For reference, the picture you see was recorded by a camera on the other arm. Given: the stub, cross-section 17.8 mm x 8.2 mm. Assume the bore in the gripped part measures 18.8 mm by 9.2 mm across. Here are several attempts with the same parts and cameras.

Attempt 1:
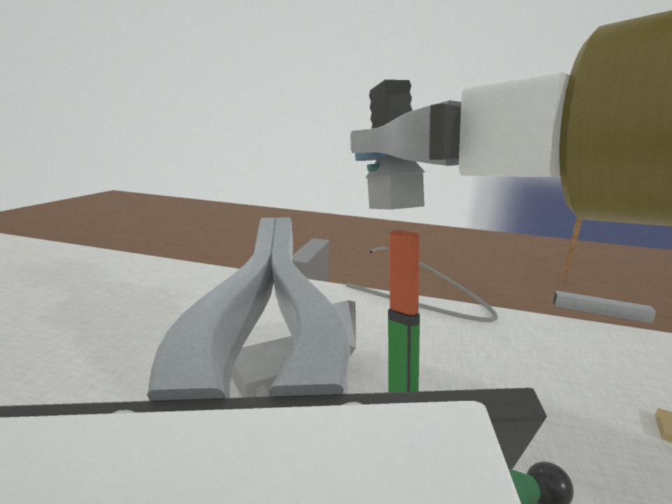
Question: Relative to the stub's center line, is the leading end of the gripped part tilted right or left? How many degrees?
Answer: right, 3.2 deg
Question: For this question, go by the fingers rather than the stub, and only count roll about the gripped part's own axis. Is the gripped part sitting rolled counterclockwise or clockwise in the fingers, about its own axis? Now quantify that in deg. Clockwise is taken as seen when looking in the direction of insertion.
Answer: clockwise, 26.9 deg
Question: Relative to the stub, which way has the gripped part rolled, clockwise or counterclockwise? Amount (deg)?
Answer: clockwise, 27.0 deg
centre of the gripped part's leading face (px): x=395, y=207
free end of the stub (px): x=404, y=231

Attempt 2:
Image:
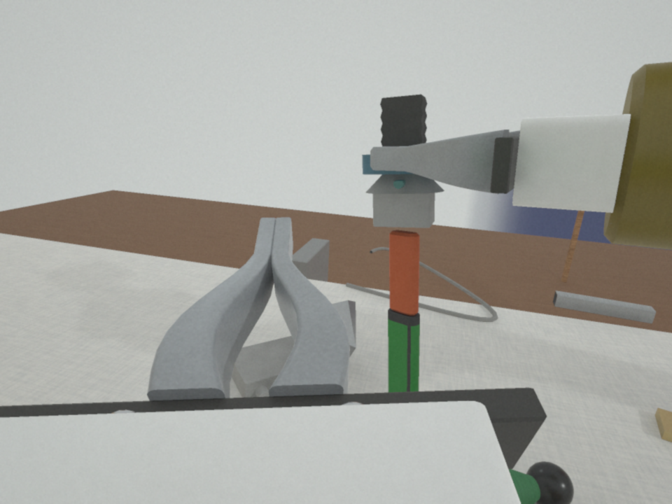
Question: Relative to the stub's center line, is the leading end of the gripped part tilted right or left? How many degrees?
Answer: right, 0.5 deg
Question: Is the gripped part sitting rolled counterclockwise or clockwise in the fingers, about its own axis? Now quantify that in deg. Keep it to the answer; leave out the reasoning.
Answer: counterclockwise, 11.6 deg
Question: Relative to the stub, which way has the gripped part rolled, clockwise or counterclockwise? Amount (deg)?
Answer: counterclockwise, 24.2 deg
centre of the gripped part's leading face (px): x=404, y=223
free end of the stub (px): x=404, y=231

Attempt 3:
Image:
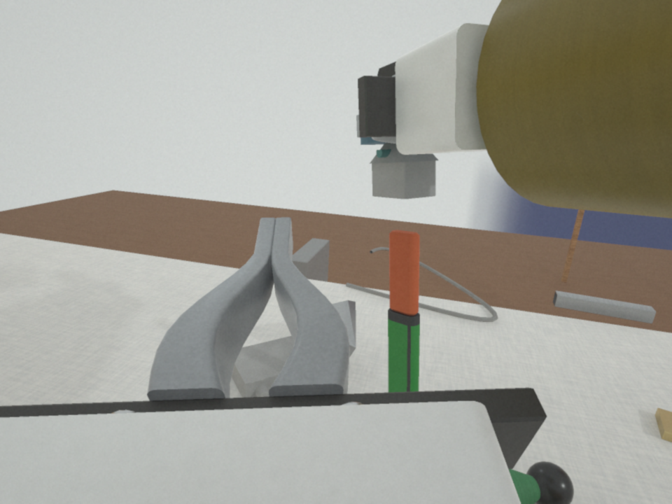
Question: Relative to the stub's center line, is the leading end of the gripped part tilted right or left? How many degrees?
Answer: right, 0.9 deg
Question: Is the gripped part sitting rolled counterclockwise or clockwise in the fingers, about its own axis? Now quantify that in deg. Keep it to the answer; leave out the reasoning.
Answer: counterclockwise, 6.1 deg
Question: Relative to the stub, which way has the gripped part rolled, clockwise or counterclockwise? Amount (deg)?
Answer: clockwise, 17.3 deg
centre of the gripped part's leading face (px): x=402, y=196
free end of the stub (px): x=404, y=231
